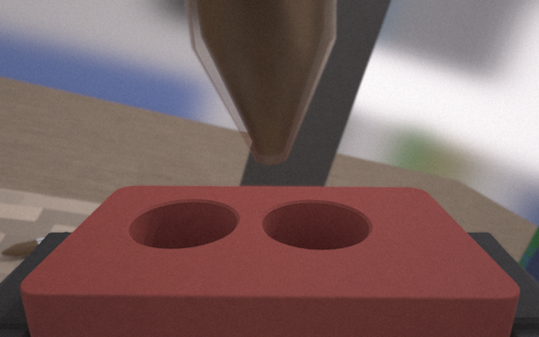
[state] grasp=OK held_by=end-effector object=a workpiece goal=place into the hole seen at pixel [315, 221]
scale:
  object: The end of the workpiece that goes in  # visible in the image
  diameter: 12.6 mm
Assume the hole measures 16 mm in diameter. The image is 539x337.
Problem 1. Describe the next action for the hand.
Swing the workpiece's back end 3 degrees right and 7 degrees to the far side, pivoting on its tip. Shift the workpiece 0.0055 m right and 0.0162 m to the far side. Then guide it straight in.
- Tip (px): (271, 158)
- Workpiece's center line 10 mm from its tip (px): (264, 56)
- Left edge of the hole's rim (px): (262, 219)
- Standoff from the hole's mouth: 0.0147 m
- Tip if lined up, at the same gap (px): (319, 124)
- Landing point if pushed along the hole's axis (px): (270, 283)
